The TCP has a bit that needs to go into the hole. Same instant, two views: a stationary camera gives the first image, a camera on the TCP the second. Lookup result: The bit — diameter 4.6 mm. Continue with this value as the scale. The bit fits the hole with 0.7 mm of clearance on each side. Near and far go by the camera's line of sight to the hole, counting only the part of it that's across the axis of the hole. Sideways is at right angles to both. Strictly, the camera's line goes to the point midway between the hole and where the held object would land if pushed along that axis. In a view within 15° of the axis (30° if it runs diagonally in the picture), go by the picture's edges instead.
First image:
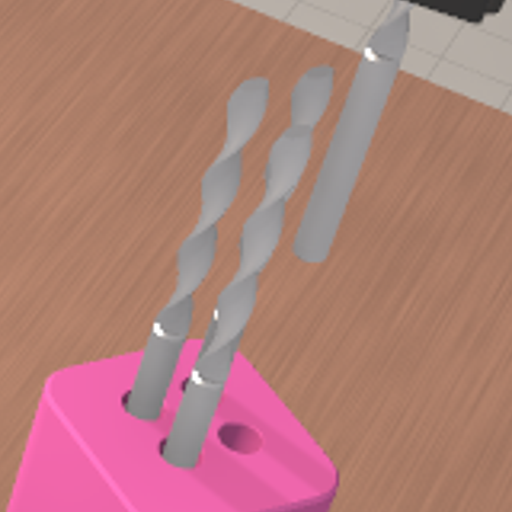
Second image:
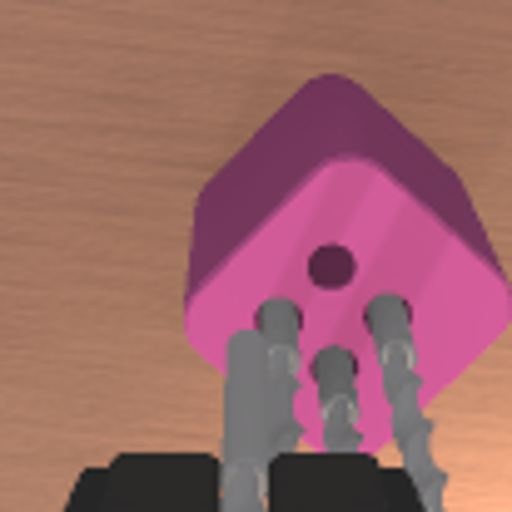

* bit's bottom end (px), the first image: (308, 253)
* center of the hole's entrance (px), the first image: (241, 437)
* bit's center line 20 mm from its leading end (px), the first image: (355, 128)
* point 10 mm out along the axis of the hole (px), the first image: (262, 382)
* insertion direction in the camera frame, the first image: [-0.12, 0.67, 0.73]
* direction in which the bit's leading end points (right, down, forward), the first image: [-0.12, 0.68, 0.73]
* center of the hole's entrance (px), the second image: (331, 267)
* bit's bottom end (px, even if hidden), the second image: (247, 346)
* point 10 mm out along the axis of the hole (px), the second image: (336, 295)
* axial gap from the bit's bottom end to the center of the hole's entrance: 24.3 mm
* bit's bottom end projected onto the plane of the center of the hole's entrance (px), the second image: (248, 271)
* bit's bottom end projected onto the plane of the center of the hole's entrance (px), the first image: (255, 391)

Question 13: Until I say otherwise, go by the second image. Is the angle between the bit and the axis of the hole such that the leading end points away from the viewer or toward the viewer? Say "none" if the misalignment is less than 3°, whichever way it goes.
none

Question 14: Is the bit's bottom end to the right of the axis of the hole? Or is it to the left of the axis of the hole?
left
